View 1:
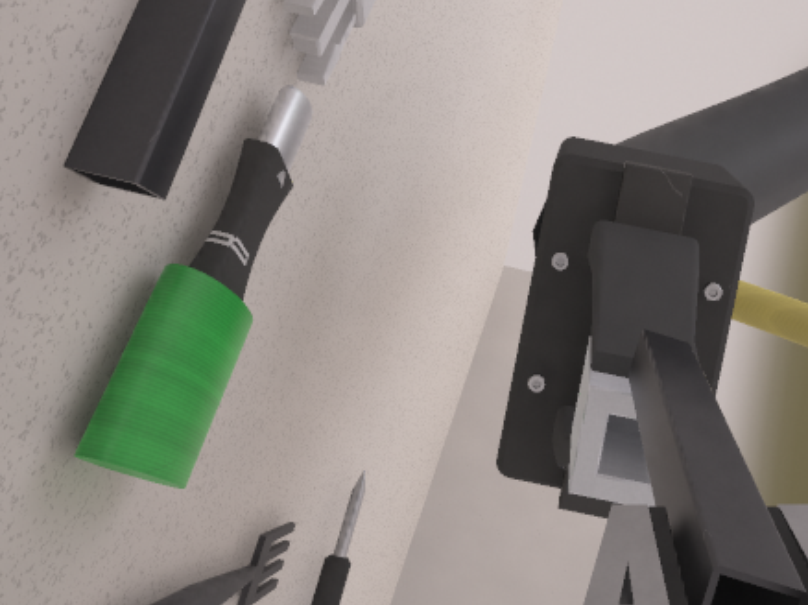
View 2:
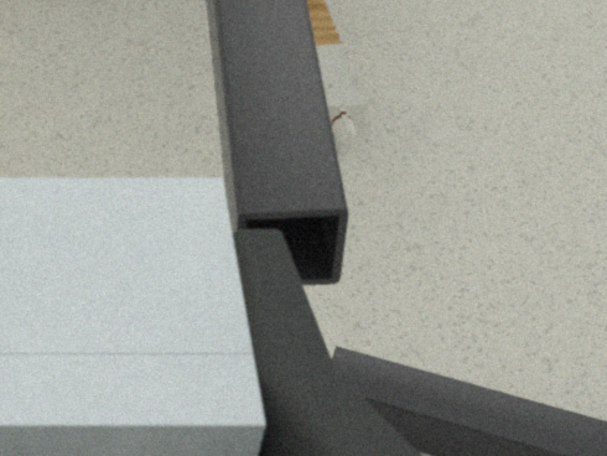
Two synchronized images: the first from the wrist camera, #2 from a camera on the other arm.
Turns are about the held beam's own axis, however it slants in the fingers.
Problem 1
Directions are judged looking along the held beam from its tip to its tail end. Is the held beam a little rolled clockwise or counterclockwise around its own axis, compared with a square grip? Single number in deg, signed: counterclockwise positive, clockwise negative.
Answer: 17.3
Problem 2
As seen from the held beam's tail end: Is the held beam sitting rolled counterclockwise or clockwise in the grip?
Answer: Clockwise
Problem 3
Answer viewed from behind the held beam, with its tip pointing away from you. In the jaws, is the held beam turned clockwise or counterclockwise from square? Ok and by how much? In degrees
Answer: 17.3° clockwise
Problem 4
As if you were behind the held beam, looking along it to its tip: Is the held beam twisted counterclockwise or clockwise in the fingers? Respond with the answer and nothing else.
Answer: Clockwise
